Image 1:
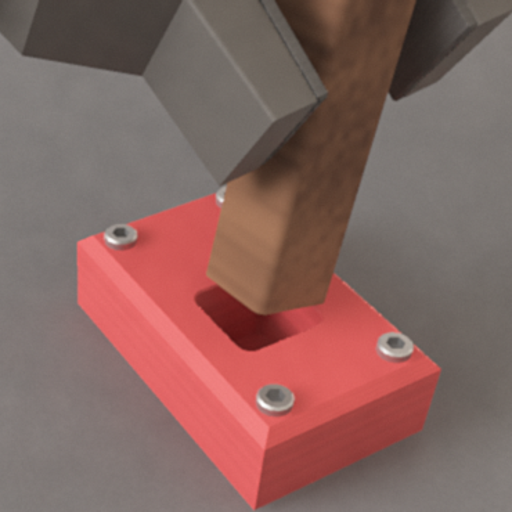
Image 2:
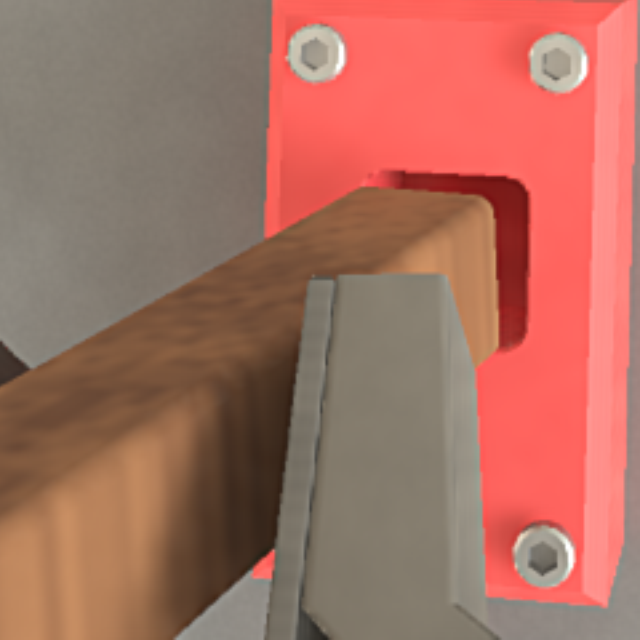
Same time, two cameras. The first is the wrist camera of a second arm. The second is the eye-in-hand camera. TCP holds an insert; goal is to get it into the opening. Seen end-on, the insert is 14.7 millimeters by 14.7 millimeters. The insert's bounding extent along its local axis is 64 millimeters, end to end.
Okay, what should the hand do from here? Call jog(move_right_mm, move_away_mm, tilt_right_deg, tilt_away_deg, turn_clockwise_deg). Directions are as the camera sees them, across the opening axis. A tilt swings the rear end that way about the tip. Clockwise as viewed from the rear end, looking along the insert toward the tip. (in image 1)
jog(-0.6, -0.7, -6, -15, 2)
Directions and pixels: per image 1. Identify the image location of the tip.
(265, 287)
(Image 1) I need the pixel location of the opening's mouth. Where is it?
(258, 307)
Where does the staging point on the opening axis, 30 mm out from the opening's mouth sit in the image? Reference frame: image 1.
(280, 148)
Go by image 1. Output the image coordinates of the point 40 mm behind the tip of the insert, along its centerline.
(332, 35)
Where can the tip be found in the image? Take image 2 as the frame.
(423, 270)
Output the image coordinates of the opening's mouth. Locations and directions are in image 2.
(442, 259)
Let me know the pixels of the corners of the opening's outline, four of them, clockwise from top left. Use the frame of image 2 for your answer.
(362, 169), (529, 178), (524, 351), (357, 340)
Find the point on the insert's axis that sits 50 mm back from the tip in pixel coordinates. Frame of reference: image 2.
(26, 551)
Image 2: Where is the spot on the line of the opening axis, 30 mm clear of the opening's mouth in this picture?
(349, 355)
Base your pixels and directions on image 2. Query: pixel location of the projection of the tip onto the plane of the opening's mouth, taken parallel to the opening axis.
(433, 260)
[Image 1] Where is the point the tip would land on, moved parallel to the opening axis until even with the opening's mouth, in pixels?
(262, 305)
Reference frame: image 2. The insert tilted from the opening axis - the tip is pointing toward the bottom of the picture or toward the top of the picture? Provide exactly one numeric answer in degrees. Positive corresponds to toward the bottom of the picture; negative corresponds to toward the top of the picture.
-6.5
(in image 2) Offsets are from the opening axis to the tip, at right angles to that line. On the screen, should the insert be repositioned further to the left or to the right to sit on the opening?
It should be repositioned further to the right.
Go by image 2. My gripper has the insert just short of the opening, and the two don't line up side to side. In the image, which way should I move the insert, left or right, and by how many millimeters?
Right, 0.9 mm
